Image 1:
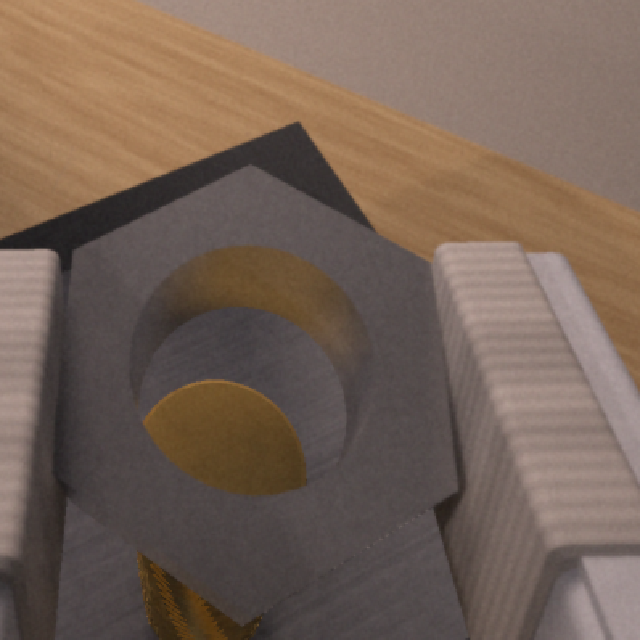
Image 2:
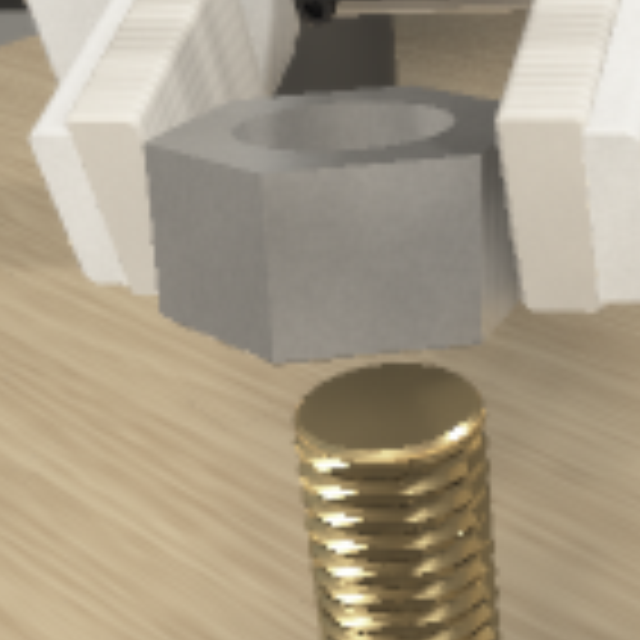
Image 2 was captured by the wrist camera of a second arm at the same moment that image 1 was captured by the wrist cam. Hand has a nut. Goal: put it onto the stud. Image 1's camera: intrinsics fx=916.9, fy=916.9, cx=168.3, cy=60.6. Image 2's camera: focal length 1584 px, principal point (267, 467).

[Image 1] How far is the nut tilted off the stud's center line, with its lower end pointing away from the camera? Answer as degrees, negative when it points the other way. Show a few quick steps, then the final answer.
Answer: If it were straight, the nut would be seen about 20° from end-on
It's seen about 13° from end-on
Its top leans 20 - 13 = 7° closer to the camera, so its lower end points farther from the camera
Final answer: 7
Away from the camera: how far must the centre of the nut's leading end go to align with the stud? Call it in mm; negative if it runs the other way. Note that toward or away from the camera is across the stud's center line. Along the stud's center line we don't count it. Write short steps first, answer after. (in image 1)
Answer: Image 1: lower end at (242, 408), stud at (217, 465)
Image 2: lower end at (351, 300), stud at (386, 404)
Let g be the gap along the axis, d the offset away from image 1's camera, and s the offset to the right in image 1
s ≈ 1.7 mm
In image 1 it looks 5.5 mm out along the axis: 0.29 g + 0.96 d - 0.03 s = 5.5
In image 2 it looks 10.4 mm out along the axis: 0.88 g - 0.42 d + 0.24 s = 10.4
Solving: g = 12.3 mm, d = 2.1 mm
Final answer: -2.1
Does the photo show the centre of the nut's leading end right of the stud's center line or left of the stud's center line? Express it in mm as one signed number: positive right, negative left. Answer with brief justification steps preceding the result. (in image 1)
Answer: Lower end at (242, 408), stud at (217, 465)
Gap along the axis ≈ 12.3 mm
Pushed straight on, it lands at (235, 449)
Its miss has a component of 15.5 px right
Scale that way ≈ 9.24 px/mm
Offset = 15.5 / 9.24 = 1.7 mm
Final answer: 1.7
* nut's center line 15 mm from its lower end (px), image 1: (250, 367)
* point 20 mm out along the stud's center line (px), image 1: (225, 396)
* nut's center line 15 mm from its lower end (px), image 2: (343, 146)
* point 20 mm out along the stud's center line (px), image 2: (368, 220)
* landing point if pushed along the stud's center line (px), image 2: (363, 411)
